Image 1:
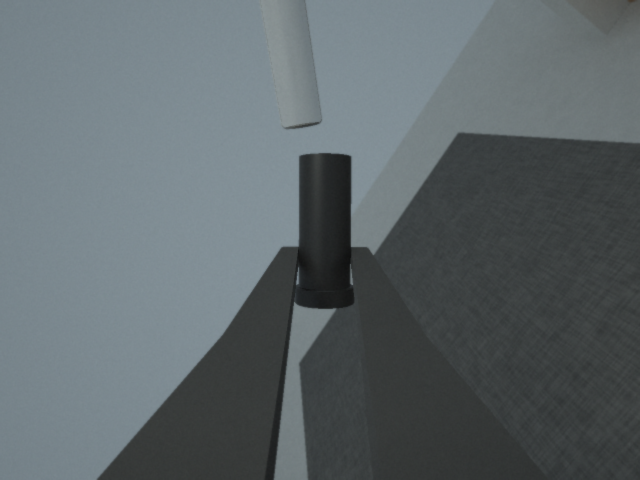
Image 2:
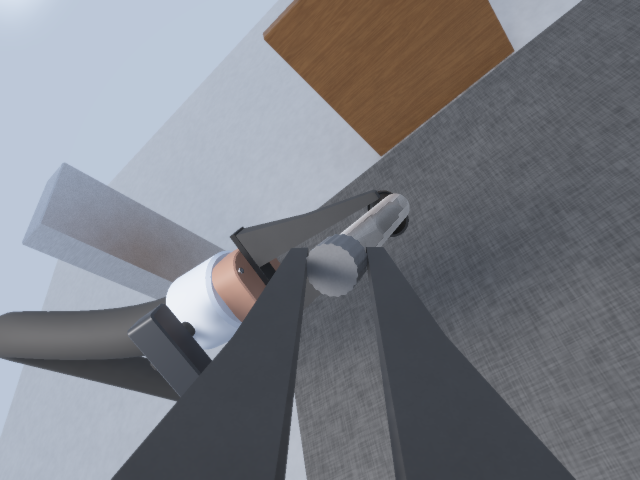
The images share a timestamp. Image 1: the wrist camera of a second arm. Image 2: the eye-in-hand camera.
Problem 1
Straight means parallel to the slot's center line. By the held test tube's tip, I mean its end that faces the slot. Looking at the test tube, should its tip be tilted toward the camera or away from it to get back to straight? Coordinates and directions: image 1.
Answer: toward

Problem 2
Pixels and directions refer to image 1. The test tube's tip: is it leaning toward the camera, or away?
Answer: away
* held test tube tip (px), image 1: (302, 125)

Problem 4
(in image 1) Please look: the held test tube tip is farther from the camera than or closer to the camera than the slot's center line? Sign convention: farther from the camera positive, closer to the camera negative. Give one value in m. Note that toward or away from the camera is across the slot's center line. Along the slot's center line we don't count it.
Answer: 0.0062

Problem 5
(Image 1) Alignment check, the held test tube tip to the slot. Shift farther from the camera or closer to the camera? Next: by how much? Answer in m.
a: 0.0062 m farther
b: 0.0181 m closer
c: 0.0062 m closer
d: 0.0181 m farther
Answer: c
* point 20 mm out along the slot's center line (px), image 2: (396, 228)
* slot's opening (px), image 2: (392, 221)
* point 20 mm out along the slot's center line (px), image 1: (325, 101)
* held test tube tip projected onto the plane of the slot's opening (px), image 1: (302, 158)
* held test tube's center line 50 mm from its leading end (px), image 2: (372, 229)
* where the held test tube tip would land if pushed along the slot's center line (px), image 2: (393, 203)
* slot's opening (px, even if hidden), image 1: (325, 156)

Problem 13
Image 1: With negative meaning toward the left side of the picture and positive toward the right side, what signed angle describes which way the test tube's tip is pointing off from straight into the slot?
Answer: +9°

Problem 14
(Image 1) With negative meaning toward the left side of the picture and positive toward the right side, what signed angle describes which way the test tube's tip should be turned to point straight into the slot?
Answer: -9°
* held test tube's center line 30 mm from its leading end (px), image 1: (288, 40)
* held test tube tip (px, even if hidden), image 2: (395, 207)
